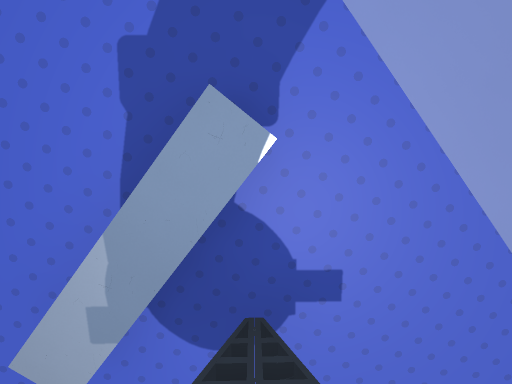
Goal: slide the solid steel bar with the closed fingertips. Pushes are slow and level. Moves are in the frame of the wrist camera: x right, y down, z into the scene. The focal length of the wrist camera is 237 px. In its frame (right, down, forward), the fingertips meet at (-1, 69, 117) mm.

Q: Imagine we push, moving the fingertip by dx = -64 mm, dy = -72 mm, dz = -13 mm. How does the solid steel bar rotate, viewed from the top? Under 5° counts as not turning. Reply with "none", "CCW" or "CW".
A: CCW

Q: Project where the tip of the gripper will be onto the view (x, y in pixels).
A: (108, 185)
